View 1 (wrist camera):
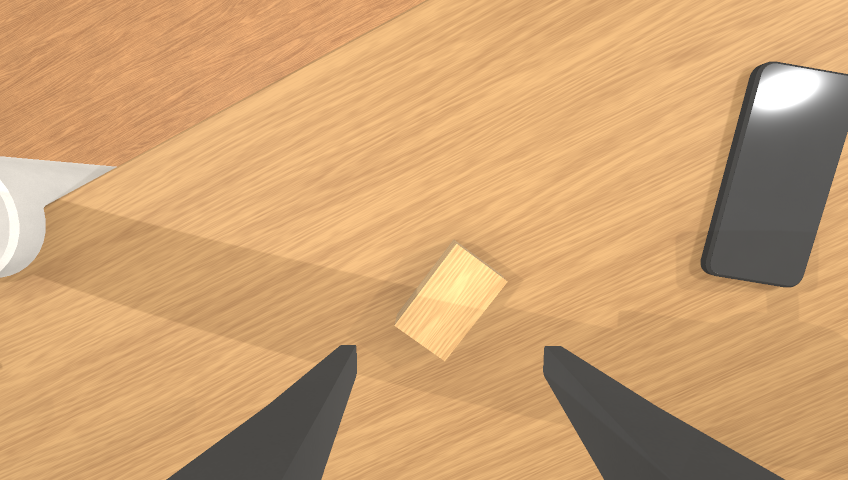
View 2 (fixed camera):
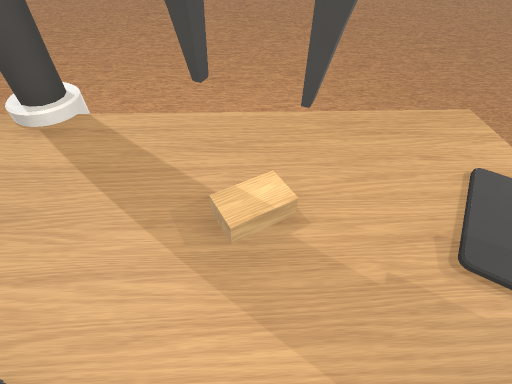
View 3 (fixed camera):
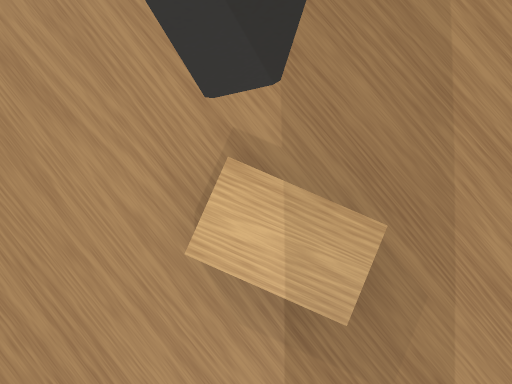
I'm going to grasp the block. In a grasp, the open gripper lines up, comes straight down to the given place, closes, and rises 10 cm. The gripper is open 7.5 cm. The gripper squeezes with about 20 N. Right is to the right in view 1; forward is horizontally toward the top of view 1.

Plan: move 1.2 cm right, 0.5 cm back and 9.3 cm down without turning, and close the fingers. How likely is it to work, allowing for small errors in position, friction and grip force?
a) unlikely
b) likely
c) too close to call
a

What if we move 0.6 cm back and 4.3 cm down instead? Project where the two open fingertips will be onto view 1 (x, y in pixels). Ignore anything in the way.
(372, 331) and (515, 331)

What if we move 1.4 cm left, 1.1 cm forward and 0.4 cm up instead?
(317, 337) and (510, 337)

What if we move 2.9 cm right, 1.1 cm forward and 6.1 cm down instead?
(428, 291) and (561, 291)

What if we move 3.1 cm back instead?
(358, 430) and (540, 430)

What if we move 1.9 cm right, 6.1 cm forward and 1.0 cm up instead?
(401, 208) and (615, 208)

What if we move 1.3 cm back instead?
(357, 389) and (542, 389)

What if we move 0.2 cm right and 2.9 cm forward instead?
(361, 288) and (552, 289)

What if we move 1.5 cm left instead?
(320, 358) and (506, 359)
